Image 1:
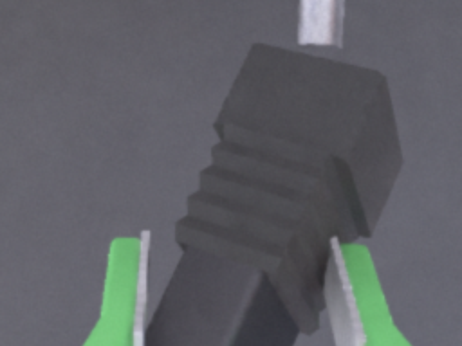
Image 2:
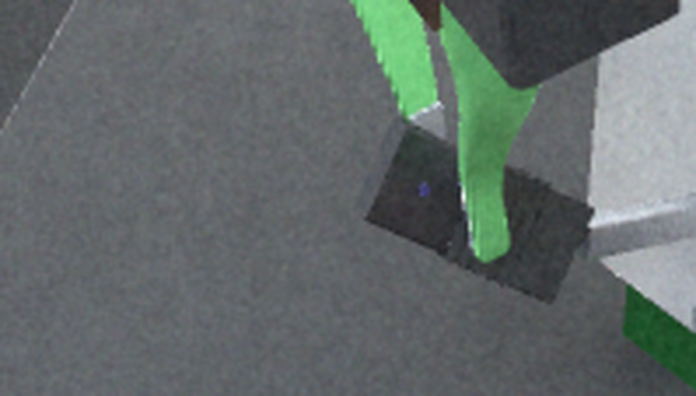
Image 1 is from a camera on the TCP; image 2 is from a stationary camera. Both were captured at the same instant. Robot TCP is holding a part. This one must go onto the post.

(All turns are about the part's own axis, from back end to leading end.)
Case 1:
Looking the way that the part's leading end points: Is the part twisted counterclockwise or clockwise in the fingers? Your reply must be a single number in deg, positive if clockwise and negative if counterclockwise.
-20
